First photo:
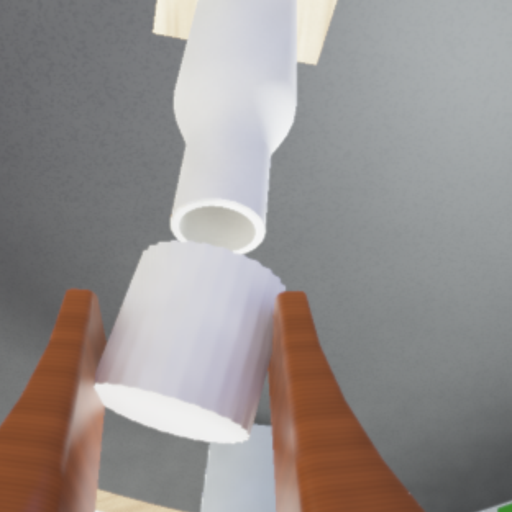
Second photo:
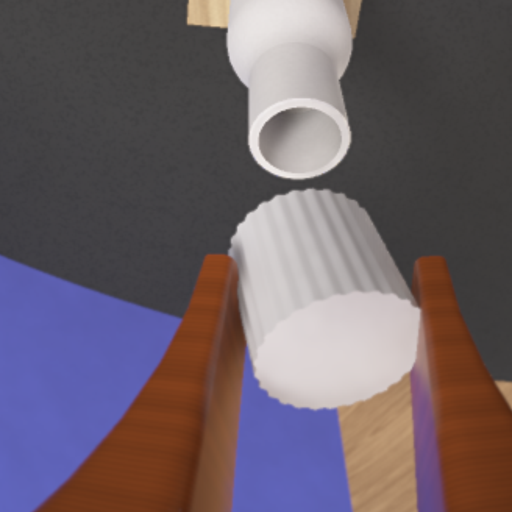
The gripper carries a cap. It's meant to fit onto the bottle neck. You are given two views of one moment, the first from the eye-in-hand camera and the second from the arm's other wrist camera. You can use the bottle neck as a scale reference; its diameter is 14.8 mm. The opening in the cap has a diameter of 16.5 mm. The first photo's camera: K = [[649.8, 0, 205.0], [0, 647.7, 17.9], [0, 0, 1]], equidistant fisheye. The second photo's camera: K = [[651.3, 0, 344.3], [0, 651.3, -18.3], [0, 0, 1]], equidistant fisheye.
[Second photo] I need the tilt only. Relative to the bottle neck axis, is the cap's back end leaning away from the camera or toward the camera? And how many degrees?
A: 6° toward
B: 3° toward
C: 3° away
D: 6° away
A

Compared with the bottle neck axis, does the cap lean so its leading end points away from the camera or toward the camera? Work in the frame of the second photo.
away

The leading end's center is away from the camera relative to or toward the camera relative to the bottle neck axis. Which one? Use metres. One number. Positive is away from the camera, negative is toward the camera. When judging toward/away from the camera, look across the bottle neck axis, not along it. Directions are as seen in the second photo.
0.0075

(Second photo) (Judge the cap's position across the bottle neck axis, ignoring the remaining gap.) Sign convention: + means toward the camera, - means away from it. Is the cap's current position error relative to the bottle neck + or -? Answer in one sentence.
The error is -.
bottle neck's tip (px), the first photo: (217, 230)
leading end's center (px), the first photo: (212, 280)
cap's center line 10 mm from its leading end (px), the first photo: (191, 346)
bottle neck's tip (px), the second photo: (300, 141)
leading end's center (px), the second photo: (302, 249)
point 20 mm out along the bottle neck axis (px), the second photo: (311, 239)
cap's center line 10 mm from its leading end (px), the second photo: (321, 298)
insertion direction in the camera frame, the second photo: [-0.12, -0.39, 0.91]
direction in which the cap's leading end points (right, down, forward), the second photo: [-0.27, -0.27, 0.92]
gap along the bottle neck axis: 0.0144 m
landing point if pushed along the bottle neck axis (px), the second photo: (295, 181)
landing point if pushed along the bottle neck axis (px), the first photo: (223, 200)

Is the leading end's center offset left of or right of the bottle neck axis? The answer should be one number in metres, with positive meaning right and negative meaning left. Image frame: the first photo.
0.0004
